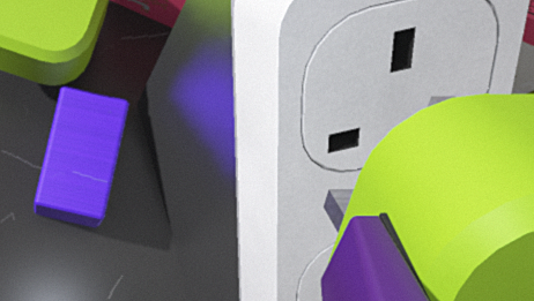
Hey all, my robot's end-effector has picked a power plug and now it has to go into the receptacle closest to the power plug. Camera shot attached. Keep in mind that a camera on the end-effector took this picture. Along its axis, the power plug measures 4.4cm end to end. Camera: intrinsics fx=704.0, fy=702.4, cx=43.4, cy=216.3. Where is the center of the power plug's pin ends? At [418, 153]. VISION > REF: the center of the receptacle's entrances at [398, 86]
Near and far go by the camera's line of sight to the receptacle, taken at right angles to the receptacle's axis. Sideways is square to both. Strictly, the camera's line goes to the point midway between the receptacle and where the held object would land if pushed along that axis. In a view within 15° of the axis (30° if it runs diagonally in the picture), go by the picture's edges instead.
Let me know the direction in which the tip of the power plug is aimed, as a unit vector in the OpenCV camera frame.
[-0.02, -0.61, 0.79]

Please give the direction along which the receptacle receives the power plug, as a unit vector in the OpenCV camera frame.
[-0.16, -0.51, 0.85]

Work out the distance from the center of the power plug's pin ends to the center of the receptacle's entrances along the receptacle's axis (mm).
20.5

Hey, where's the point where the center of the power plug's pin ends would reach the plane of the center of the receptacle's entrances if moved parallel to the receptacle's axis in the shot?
[356, 109]

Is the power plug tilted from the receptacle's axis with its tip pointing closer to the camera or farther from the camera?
farther

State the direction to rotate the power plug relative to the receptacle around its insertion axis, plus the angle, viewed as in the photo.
counterclockwise, 10°

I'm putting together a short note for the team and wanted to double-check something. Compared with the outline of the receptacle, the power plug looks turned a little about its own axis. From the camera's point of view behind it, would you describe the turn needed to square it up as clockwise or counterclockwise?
Counterclockwise

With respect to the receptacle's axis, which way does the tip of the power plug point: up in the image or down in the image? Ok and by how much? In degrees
10° up

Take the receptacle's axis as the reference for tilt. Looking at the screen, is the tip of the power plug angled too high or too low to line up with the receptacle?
Too high

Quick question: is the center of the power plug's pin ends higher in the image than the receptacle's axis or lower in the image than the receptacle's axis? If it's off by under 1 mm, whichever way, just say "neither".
lower

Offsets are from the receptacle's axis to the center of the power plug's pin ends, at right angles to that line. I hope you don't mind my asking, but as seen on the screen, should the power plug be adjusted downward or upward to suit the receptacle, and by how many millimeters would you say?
Upward, 8.0 mm

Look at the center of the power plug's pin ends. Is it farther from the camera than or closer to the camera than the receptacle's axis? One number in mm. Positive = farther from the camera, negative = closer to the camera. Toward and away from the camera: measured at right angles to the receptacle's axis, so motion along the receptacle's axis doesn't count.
-4.6

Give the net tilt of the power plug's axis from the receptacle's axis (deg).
10
